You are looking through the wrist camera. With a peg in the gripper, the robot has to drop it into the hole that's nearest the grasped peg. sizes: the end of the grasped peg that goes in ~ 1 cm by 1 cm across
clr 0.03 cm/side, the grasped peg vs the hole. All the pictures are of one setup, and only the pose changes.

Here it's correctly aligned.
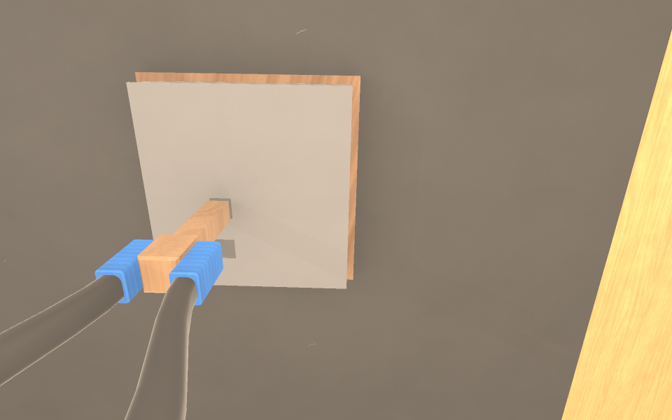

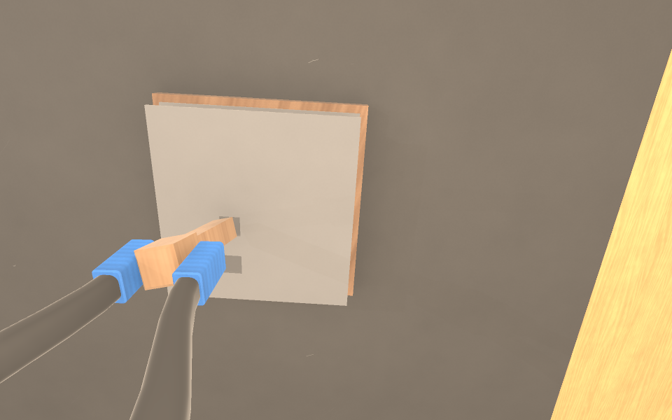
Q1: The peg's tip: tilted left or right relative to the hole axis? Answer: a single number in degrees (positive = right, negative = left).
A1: 2
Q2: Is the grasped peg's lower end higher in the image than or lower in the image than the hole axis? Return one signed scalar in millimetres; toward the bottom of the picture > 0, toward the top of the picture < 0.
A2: -2.3
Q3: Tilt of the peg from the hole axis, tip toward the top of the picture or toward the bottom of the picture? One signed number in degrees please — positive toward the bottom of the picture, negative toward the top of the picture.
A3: 11
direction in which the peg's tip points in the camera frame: [0.07, -0.17, 0.98]

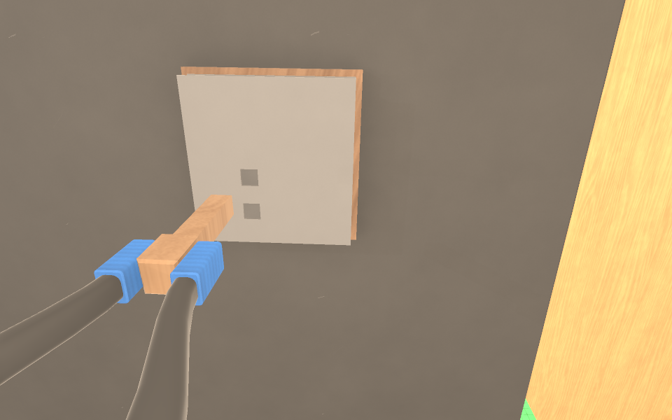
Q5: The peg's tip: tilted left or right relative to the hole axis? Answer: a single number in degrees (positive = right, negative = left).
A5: 1
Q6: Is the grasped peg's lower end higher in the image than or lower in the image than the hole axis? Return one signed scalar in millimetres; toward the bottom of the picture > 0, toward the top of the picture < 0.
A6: -2.2
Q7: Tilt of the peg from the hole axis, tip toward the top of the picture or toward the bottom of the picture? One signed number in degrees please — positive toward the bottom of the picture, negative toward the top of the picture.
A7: -2
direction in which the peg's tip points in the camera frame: [0.07, -0.42, 0.91]

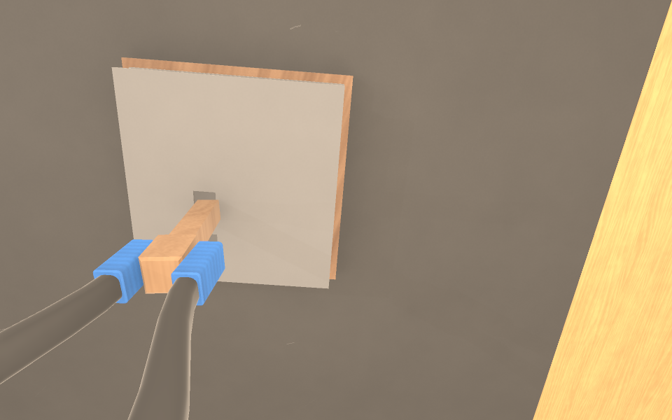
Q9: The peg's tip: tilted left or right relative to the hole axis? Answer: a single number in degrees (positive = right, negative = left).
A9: -4
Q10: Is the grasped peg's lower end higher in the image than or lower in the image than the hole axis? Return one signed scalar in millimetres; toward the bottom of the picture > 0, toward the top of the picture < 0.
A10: 3.7
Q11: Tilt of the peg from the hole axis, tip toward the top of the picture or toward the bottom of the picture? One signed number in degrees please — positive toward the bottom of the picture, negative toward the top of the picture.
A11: 0
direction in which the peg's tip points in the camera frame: [-0.06, -0.36, 0.93]

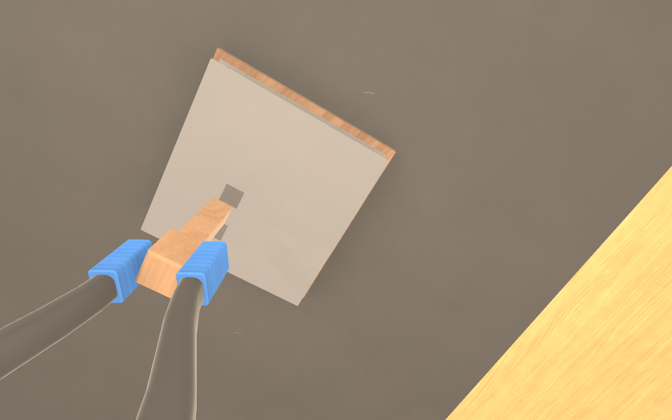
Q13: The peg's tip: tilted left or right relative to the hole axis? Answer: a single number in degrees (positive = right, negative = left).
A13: 0
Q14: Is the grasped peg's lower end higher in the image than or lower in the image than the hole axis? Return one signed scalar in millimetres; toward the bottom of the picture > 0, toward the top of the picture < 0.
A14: 0.2
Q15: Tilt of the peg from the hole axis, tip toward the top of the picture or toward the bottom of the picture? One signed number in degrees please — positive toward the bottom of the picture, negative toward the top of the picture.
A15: 0
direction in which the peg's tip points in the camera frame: [0.03, -0.36, 0.93]
